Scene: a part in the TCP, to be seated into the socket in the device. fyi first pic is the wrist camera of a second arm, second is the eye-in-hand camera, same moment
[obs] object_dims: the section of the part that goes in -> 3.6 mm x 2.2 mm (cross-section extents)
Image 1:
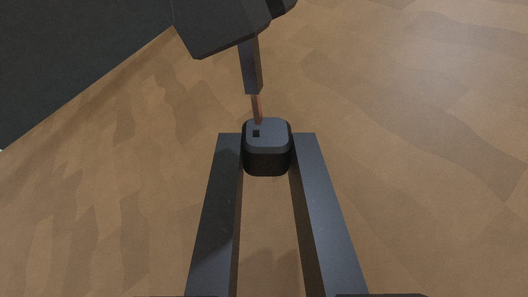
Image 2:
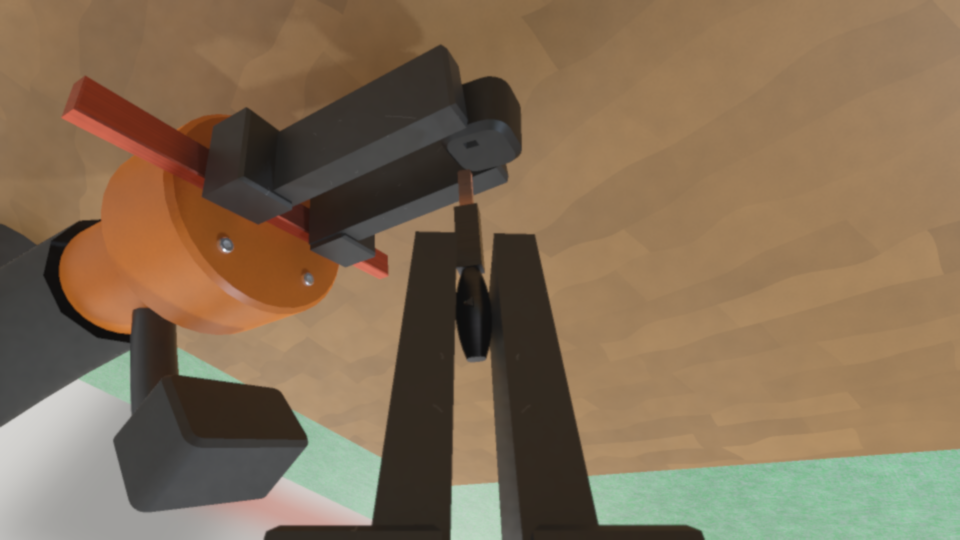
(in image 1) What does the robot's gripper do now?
Swing the part's tail end 7° right and 8° towards the camera, pivoting on its tip. Twist it 15° counterclockwise, as seen from its tail end. Move the part 1.1 mm left and 2.3 mm away from the camera. Then push it straight in.
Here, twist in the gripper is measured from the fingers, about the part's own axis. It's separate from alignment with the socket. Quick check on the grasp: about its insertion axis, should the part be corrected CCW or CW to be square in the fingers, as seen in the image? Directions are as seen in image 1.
CW
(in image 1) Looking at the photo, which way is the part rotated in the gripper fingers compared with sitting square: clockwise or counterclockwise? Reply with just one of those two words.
counterclockwise
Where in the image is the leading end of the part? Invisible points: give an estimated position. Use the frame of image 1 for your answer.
(259, 122)
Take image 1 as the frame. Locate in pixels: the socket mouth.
(256, 133)
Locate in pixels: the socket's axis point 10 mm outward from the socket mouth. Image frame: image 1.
(255, 114)
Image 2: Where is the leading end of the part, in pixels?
(464, 172)
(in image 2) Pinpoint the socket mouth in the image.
(471, 144)
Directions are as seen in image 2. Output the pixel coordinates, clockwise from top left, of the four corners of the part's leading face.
(458, 170), (469, 169), (470, 173), (460, 175)
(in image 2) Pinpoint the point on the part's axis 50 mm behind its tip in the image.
(475, 343)
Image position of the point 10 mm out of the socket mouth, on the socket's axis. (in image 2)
(470, 175)
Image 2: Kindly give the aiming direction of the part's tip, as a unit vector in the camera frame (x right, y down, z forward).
[-0.06, -0.85, 0.52]
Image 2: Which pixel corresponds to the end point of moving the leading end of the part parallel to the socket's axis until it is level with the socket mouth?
(465, 148)
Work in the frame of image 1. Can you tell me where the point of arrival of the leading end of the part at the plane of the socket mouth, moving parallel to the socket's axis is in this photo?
(258, 137)
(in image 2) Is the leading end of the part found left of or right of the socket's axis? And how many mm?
Left, 1.5 mm
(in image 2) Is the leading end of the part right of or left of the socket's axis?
Left
